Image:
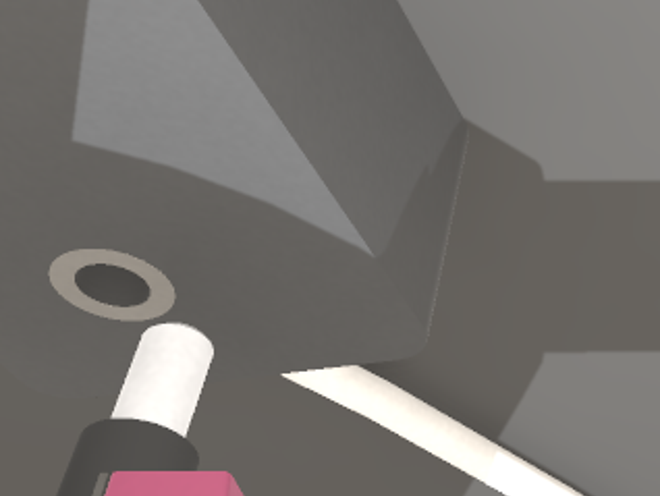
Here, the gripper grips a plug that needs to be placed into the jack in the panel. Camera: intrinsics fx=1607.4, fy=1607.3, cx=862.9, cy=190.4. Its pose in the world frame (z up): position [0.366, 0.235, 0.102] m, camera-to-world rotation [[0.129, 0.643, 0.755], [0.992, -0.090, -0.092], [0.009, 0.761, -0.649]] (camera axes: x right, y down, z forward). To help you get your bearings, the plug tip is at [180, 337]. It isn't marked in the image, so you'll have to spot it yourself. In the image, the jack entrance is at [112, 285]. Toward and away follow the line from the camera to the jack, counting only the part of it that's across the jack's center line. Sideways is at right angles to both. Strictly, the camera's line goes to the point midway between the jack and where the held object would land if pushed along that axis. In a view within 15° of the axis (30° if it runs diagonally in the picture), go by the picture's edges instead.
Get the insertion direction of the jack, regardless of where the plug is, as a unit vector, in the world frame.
[0.00, 0.00, -1.00]
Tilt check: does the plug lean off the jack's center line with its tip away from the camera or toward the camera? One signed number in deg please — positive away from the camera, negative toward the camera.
3
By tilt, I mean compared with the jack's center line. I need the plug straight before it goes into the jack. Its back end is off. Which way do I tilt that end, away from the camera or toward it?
Away from the camera.
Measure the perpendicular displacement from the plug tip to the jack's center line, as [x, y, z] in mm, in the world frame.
[-3.3, -5.1, 0.0]
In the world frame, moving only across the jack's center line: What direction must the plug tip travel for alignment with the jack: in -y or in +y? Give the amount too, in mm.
-y, 5.1 mm
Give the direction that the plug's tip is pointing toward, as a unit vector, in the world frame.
[0.06, -0.01, -1.00]
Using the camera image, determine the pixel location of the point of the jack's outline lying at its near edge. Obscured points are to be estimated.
[118, 265]
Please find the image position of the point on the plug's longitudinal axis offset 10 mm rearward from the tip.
[143, 440]
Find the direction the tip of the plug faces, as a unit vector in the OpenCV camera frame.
[-0.01, -0.72, 0.69]
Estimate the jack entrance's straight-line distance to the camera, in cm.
14.3 cm
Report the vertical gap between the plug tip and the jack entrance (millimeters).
3.3 mm
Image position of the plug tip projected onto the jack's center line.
[100, 318]
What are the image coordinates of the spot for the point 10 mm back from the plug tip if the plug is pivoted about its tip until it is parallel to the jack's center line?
[145, 444]
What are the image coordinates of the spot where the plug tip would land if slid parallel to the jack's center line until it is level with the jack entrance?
[191, 304]
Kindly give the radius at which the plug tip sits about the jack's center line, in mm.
6.1 mm
